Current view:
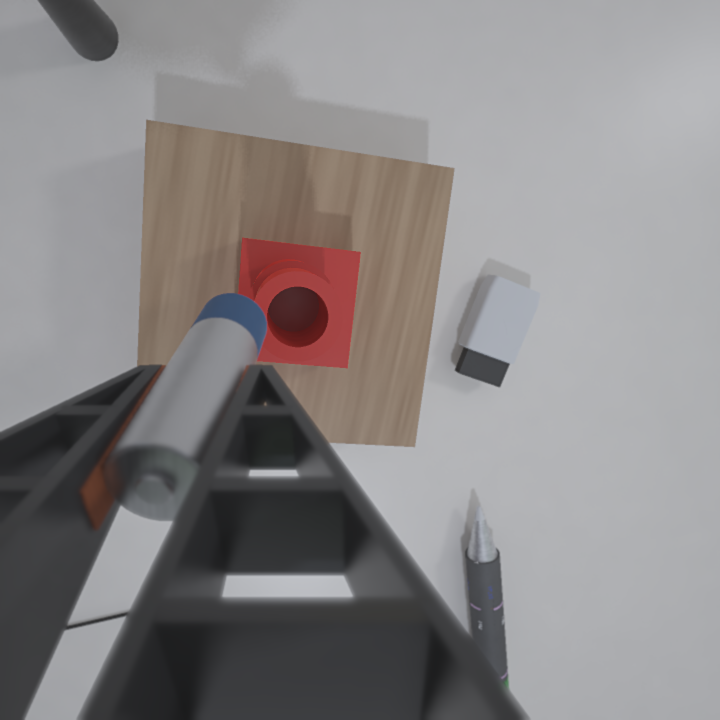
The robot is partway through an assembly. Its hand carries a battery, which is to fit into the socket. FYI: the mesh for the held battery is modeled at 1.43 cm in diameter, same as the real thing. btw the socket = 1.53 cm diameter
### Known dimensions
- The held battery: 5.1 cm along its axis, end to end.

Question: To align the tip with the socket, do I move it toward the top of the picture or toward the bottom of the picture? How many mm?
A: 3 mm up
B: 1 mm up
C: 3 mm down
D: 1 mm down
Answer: D

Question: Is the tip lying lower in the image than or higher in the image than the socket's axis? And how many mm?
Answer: 1 mm higher

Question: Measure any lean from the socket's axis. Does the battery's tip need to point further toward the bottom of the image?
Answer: Yes

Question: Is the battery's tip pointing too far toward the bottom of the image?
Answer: No

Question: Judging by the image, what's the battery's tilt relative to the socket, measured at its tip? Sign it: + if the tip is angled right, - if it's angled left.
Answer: 9°
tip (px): [234, 322]
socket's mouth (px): [298, 317]
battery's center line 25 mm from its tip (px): [204, 384]
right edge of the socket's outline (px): [328, 316]
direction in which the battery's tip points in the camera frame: [0.00, -0.50, 0.87]
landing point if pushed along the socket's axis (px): [238, 314]
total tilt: 20 degrees
